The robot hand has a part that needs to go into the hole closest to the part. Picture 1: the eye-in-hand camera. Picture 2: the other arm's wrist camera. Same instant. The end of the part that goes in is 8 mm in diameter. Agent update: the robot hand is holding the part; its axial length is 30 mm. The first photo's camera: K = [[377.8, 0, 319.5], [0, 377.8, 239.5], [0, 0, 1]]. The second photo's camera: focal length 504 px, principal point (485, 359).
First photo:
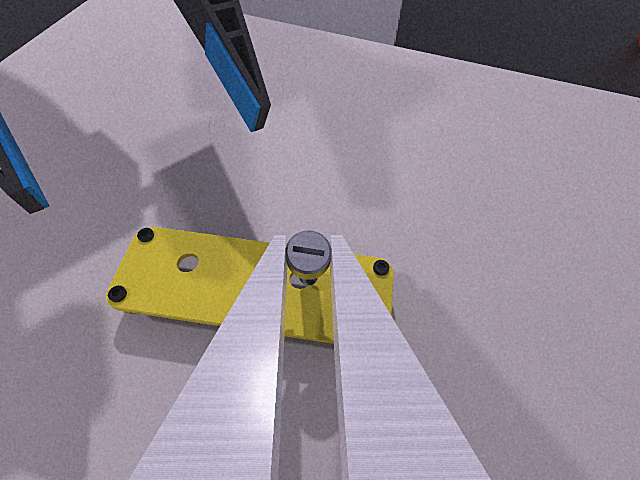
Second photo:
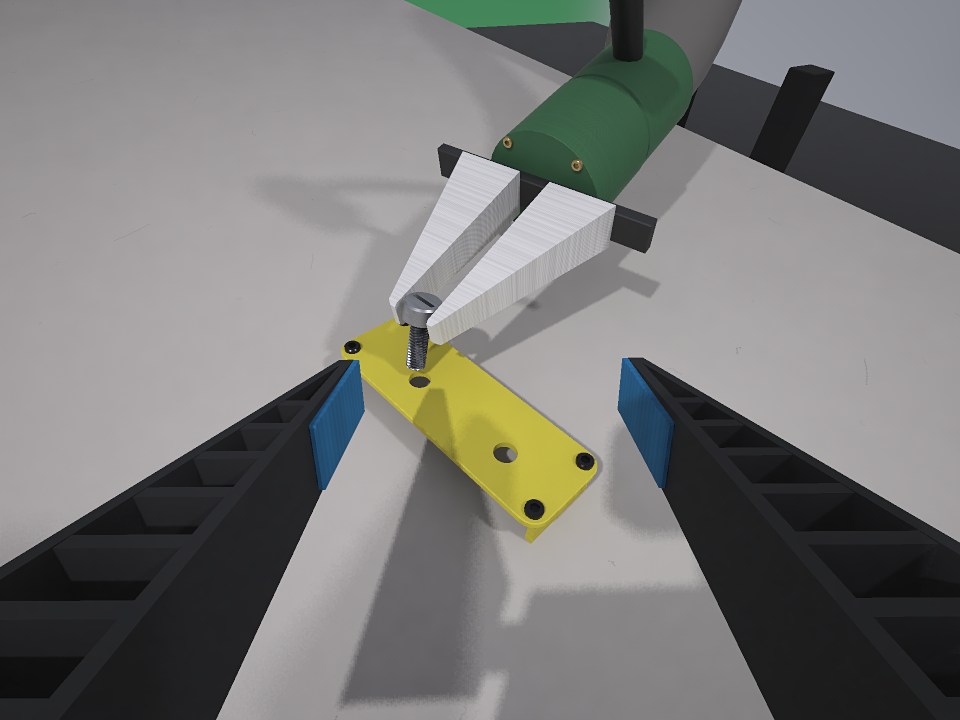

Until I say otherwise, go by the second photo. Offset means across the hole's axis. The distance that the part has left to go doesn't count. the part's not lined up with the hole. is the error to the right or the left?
to the left

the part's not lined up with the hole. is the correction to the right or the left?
to the right

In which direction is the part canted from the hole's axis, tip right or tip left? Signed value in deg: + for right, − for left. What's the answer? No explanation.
-7

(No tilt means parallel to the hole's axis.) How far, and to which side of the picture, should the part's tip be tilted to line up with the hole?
7° to the right

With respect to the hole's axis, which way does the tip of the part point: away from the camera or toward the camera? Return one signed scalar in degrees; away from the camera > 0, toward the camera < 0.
-9

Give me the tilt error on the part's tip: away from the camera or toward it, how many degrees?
Toward the camera, 9°
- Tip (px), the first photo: (308, 276)
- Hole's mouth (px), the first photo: (300, 278)
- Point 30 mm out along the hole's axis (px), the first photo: (297, 239)
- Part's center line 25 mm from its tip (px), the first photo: (308, 255)
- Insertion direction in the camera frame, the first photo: [-0.01, 0.54, 0.84]
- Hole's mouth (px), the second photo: (419, 379)
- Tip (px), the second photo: (415, 365)
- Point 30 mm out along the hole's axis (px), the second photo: (419, 323)
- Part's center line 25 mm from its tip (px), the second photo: (422, 312)
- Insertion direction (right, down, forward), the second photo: [-0.08, 0.71, 0.69]
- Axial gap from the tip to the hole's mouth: 4.9 mm
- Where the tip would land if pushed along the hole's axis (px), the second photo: (415, 373)
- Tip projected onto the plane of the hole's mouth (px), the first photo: (308, 281)
